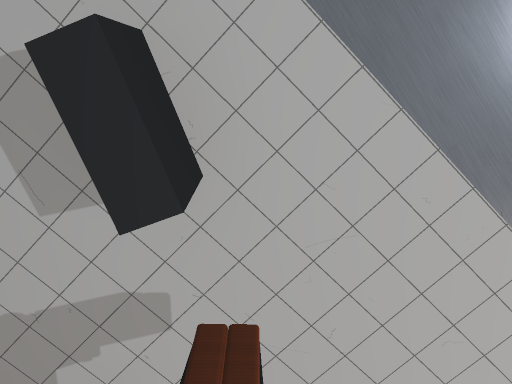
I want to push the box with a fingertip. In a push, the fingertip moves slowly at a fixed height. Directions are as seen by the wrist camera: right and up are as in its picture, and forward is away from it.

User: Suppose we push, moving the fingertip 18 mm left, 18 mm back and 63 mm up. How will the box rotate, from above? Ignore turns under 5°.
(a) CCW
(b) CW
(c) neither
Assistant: a

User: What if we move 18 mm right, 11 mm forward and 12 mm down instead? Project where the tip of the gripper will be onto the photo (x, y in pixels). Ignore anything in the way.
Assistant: (276, 367)

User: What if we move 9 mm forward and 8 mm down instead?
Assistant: (229, 358)
